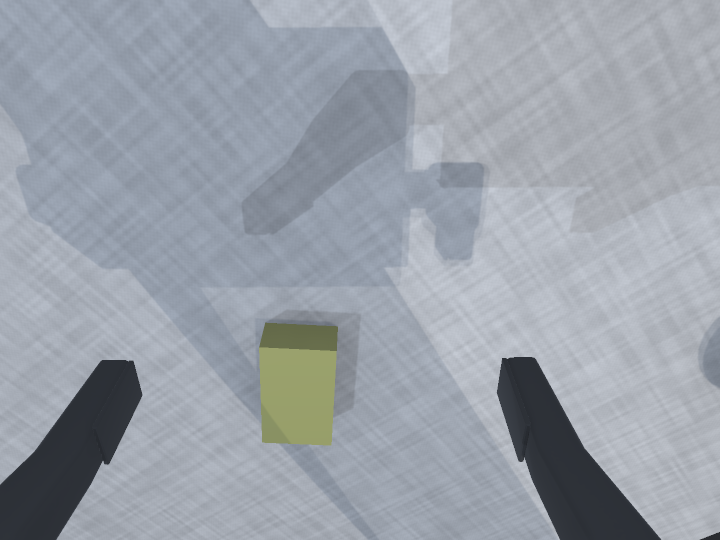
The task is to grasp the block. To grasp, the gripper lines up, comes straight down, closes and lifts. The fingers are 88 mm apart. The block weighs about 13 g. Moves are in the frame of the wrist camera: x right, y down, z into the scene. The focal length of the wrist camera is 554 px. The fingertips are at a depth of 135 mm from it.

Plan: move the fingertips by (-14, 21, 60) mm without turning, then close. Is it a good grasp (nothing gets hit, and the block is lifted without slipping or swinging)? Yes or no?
Yes

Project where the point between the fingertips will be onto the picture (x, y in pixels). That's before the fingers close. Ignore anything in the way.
(293, 401)
